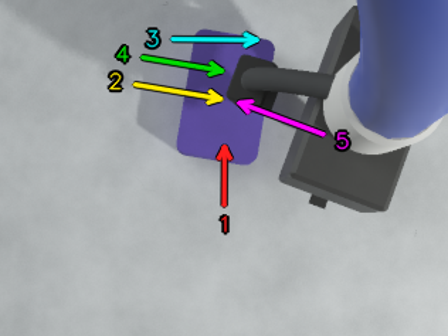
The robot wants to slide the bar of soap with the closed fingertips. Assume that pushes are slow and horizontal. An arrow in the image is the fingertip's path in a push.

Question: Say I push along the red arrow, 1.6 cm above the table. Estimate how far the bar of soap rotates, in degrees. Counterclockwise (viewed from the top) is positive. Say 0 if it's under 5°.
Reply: 0
